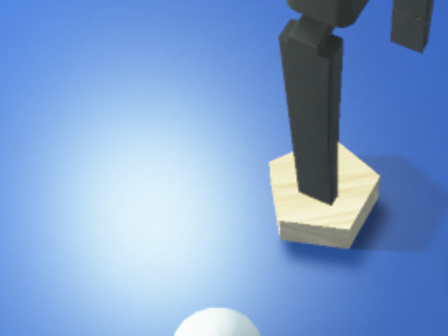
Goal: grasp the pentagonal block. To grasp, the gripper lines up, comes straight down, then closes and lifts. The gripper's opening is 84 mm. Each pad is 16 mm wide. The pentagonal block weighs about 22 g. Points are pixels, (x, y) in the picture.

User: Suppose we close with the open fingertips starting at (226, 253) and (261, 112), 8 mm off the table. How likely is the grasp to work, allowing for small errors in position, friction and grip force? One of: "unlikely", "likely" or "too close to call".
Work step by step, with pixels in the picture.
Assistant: Way in: clear.
Between the pads: nothing. They close 4 mm to the side of it.
Answer: unlikely
